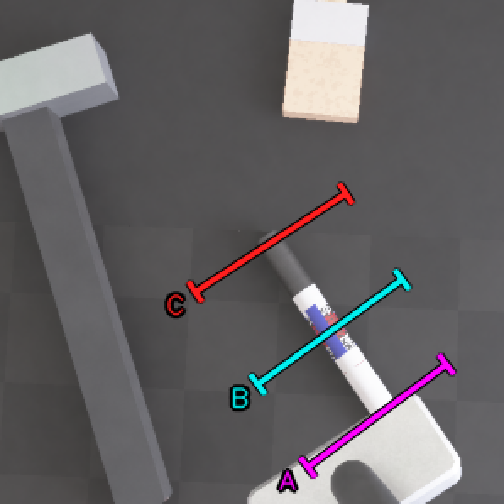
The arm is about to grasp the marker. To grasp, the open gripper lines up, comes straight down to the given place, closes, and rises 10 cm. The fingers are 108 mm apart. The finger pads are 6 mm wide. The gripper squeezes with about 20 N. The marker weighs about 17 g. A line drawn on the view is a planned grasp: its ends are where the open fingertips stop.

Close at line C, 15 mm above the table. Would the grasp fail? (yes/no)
yes
